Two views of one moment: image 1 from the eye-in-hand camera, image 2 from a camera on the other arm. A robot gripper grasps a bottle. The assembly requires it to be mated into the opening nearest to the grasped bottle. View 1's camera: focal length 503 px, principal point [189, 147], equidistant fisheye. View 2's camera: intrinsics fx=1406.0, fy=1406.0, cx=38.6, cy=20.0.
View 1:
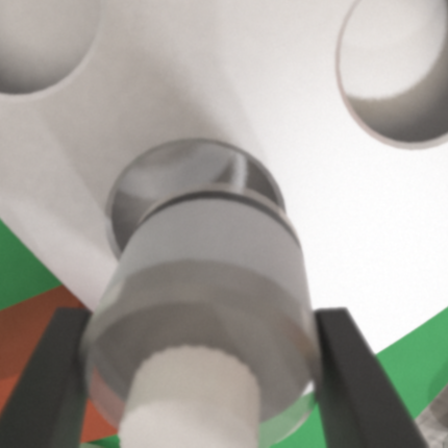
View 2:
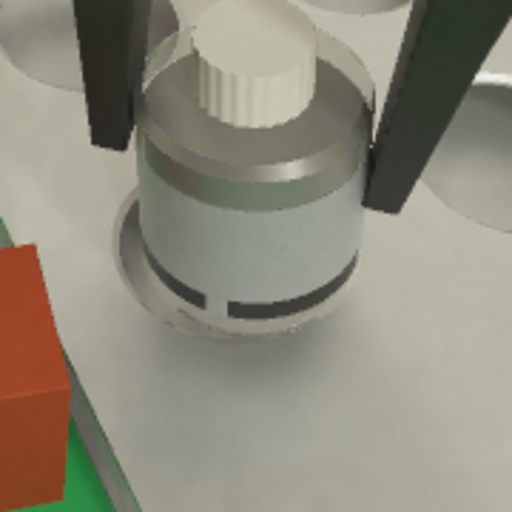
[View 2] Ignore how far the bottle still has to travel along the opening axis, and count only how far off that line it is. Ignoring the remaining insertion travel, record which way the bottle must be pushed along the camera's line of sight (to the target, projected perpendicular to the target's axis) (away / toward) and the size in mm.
Away, 6 mm
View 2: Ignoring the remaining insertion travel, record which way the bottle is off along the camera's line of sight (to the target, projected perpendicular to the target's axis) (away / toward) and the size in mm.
Toward, 6 mm
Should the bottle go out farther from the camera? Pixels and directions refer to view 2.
Yes
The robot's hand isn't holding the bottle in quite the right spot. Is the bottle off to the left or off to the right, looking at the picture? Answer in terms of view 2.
It's off to the right.
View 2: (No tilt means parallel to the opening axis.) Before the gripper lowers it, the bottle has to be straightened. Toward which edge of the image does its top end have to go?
Right
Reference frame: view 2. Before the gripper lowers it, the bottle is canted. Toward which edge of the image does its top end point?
Left
